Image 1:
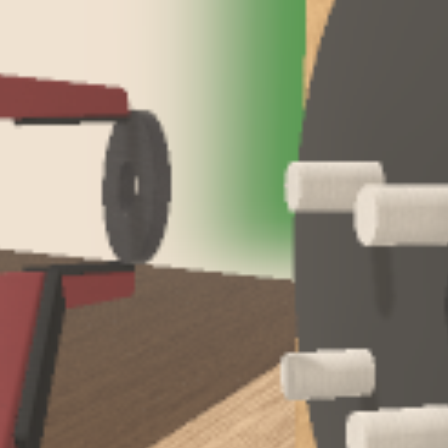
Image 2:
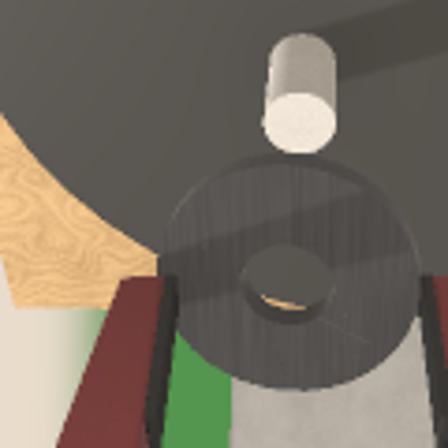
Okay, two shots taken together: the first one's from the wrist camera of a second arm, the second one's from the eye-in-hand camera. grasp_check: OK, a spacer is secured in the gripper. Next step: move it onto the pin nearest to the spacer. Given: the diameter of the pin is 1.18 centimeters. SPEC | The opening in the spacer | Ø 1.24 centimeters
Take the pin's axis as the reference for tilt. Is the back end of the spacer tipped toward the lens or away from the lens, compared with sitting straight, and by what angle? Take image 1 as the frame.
Toward the lens, 10°
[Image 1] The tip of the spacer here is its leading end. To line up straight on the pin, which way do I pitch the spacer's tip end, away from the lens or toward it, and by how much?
Toward the lens, 10°
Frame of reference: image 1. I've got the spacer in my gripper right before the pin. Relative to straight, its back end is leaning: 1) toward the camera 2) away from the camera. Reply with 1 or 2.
1
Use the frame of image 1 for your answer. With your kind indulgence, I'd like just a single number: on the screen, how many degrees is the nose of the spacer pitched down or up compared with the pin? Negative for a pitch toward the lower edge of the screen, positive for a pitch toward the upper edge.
-3°
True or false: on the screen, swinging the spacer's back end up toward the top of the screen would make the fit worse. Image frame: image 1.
True
